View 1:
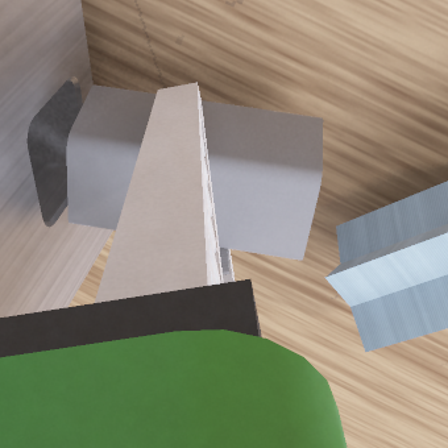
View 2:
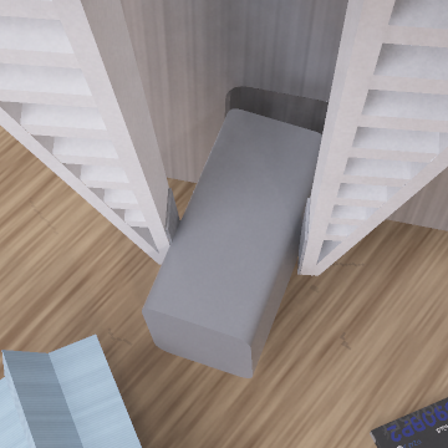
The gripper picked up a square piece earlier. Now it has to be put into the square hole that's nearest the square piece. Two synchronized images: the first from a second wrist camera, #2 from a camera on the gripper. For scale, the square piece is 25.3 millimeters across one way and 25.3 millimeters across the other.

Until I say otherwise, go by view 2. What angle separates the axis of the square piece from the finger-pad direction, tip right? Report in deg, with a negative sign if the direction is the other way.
16
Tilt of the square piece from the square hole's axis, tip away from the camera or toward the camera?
Toward
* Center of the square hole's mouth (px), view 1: (62, 150)
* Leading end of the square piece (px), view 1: (81, 153)
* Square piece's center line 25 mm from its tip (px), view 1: (188, 169)
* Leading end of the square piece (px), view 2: (277, 154)
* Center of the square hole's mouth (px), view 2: (280, 139)
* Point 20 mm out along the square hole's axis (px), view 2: (266, 202)
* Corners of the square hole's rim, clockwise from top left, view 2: (229, 86), (341, 107), (325, 186), (227, 167)
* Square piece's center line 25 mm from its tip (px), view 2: (242, 240)
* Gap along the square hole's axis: 5.2 mm
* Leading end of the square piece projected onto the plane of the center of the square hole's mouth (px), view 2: (280, 139)
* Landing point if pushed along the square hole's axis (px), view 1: (61, 151)
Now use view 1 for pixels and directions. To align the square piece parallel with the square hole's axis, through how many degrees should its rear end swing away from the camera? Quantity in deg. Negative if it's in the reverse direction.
-12
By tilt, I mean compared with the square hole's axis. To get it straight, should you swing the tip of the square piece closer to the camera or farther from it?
farther
